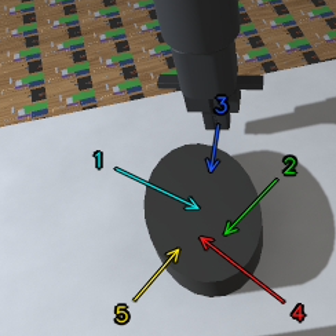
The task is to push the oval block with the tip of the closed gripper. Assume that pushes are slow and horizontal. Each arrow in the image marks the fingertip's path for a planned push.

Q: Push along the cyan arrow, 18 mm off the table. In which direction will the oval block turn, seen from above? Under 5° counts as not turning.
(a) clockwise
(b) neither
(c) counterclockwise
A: b
